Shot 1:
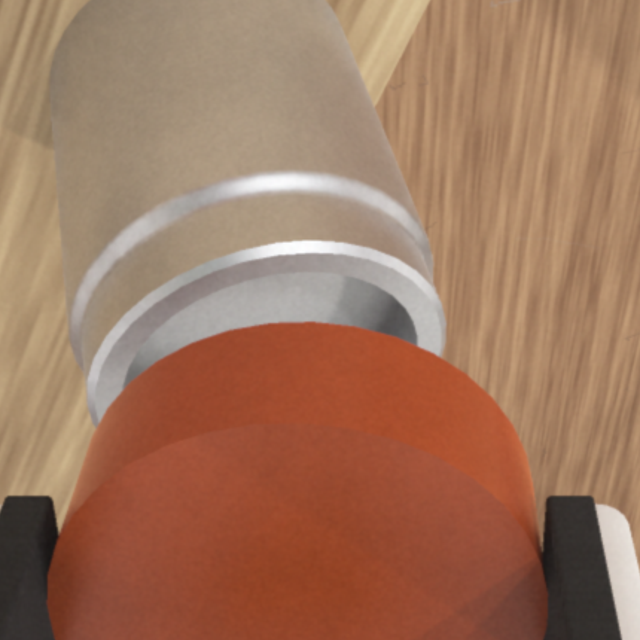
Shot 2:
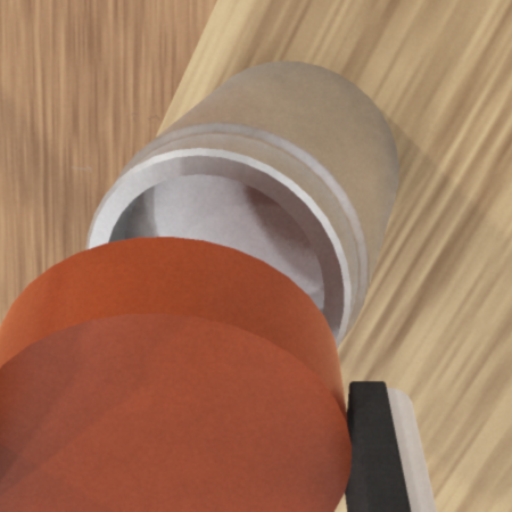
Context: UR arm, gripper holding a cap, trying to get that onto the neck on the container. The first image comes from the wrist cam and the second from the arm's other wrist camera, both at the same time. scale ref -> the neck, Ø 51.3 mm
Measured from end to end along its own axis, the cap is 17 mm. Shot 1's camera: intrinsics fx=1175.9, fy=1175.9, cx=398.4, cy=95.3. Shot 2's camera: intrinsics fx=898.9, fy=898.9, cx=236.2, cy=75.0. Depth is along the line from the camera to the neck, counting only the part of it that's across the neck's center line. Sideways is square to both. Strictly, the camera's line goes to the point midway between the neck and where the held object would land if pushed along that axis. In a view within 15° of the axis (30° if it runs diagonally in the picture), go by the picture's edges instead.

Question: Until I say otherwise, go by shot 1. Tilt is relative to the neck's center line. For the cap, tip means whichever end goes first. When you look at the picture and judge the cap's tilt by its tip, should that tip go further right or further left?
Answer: The tip should go further left.
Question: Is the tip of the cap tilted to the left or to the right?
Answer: The tip is tilted to the right.
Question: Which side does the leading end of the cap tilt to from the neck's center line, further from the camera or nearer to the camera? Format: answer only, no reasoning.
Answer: further
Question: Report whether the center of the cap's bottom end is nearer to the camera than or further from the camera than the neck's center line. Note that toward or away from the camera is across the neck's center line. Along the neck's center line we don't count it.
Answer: nearer
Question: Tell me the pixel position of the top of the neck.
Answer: (274, 377)
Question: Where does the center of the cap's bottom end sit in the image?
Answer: (308, 501)
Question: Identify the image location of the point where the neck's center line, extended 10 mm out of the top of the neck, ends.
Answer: (288, 436)
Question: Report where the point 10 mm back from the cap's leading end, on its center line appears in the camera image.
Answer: (302, 566)
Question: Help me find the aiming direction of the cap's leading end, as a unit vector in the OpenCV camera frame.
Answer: [0.00, -0.44, 0.90]
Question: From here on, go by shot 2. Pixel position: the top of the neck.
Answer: (211, 283)
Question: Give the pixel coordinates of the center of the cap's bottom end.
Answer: (167, 376)
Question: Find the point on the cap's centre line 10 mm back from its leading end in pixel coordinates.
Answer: (162, 425)
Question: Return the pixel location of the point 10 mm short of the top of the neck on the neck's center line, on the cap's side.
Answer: (194, 308)
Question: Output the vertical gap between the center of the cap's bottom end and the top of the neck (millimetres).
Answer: 23 mm
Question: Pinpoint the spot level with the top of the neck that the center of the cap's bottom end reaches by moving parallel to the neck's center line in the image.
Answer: (210, 308)
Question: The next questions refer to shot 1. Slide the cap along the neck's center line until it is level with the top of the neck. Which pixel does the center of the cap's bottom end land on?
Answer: (273, 354)
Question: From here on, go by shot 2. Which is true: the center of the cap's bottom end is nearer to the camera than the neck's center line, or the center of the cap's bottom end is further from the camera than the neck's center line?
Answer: further
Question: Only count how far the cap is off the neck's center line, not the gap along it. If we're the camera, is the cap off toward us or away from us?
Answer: away from us
